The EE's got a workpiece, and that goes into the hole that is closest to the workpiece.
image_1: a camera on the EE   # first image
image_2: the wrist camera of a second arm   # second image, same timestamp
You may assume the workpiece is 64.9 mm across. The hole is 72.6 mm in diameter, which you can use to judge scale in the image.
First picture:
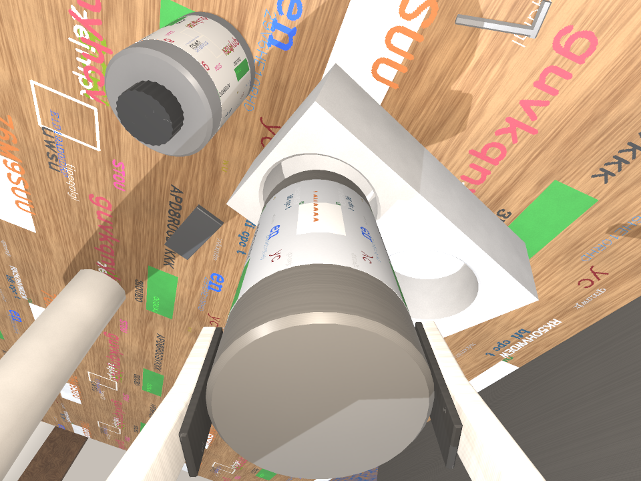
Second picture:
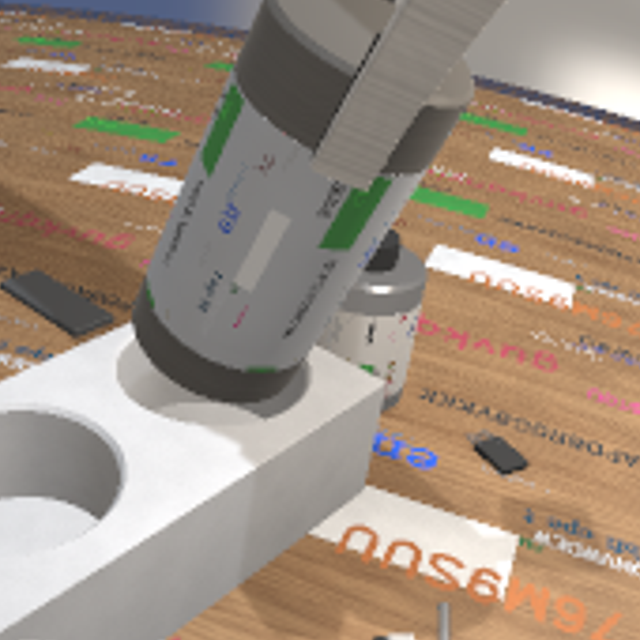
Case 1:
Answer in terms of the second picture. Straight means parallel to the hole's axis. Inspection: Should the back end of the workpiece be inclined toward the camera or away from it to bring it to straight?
The back end should be inclined 14° away from the camera.
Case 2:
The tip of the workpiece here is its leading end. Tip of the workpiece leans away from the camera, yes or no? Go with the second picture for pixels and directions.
Yes
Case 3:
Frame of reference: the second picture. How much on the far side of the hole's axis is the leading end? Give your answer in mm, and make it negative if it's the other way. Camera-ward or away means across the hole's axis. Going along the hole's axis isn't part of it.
-2
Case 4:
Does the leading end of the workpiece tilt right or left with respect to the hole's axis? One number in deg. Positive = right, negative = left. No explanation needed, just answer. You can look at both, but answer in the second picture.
-17
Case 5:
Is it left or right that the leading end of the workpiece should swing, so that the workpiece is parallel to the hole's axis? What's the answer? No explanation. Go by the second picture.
right
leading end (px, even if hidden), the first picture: (316, 222)
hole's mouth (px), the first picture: (318, 208)
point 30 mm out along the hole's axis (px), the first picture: (306, 241)
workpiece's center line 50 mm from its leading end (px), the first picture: (317, 264)
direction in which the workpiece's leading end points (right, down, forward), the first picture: [-0.03, -0.43, 0.90]
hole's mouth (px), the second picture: (211, 365)
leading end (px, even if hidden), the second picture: (215, 337)
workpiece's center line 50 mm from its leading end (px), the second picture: (266, 239)
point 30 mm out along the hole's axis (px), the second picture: (216, 296)
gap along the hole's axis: 14 mm
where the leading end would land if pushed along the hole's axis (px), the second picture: (212, 368)
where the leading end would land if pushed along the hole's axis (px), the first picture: (322, 207)
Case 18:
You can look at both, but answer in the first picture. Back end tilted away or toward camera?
toward
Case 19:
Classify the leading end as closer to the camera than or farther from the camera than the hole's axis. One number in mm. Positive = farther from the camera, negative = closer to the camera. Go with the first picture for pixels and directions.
-1
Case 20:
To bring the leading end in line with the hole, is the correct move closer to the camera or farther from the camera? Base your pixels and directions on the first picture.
farther
